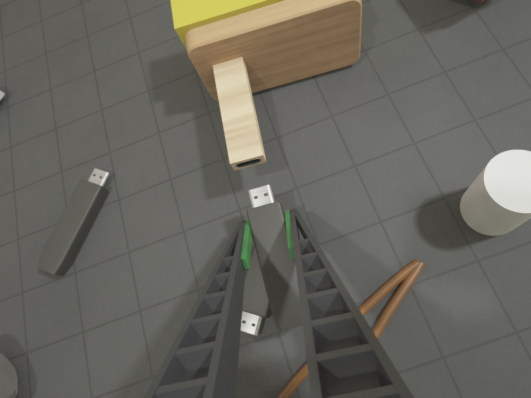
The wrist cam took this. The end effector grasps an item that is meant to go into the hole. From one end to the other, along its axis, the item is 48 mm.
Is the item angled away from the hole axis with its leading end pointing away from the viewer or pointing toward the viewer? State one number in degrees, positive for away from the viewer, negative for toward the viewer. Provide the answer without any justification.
-9

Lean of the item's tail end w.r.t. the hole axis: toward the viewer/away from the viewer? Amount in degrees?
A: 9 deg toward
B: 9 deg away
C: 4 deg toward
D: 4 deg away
B

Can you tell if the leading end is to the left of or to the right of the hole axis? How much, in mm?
Right, 2.0 mm

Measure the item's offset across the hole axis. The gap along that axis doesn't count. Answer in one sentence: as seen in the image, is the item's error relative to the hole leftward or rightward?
Its error is rightward.

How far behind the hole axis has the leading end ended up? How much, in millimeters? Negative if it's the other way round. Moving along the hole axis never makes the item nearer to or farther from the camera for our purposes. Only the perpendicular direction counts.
-0.6

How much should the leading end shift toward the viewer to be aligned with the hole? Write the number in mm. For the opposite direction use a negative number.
-0.6

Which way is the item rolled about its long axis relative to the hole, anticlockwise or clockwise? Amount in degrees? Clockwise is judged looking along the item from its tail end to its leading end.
Clockwise, 2 deg

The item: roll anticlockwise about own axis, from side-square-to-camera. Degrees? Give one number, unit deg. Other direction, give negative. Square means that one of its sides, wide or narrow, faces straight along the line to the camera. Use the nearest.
5

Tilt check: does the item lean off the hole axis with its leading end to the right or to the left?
Left

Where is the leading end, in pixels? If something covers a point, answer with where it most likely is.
(259, 187)

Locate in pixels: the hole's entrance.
(248, 163)

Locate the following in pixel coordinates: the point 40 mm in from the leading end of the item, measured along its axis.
(288, 302)

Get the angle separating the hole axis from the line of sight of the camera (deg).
64 deg

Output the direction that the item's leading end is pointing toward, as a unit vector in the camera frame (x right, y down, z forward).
[-0.25, -0.95, 0.21]

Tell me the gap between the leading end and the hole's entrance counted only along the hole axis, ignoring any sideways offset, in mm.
10.5 mm

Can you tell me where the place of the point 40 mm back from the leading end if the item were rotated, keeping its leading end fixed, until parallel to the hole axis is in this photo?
(282, 303)
